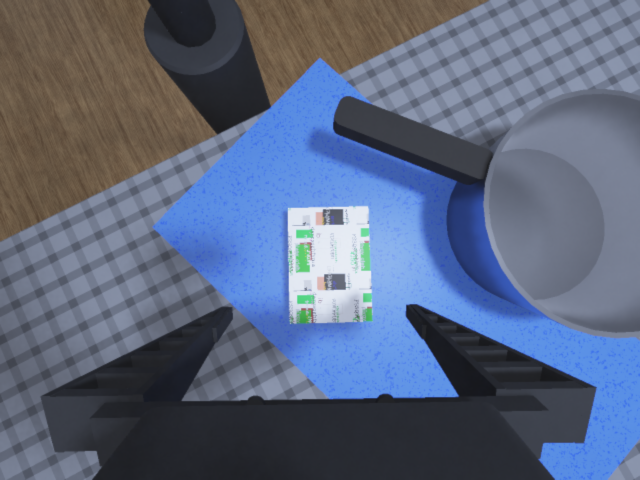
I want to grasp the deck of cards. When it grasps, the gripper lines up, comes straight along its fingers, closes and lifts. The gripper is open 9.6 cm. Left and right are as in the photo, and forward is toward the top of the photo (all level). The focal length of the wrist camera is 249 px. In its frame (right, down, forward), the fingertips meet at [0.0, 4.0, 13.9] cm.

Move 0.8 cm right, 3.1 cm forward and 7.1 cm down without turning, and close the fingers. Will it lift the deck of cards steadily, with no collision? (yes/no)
yes

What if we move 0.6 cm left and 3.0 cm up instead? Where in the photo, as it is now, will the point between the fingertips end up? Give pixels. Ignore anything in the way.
[305, 325]

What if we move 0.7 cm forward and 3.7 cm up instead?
[319, 314]
